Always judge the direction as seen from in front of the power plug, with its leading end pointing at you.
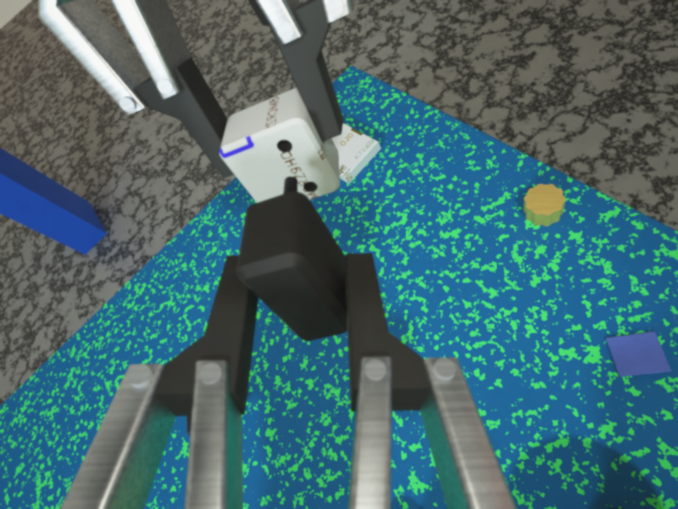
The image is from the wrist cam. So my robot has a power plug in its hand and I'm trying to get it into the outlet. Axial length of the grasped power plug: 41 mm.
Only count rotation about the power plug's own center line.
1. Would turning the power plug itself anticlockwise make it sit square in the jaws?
yes
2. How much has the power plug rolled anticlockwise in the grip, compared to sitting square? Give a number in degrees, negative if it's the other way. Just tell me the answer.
-22
